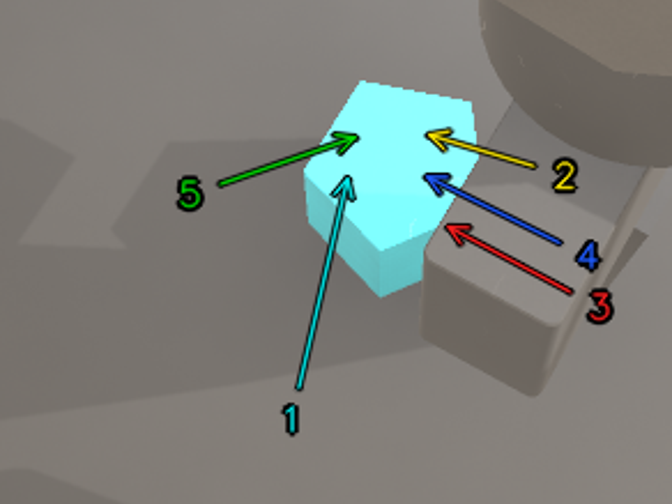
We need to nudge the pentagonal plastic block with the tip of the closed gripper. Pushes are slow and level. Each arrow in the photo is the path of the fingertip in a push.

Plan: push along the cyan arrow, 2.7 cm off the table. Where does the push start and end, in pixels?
From [298, 388] to [347, 178]

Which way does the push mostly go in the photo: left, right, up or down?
up

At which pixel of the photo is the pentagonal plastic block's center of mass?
[399, 188]

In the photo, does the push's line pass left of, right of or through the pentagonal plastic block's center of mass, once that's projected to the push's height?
Left of it

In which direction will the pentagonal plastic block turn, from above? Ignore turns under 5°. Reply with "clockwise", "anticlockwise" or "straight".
clockwise
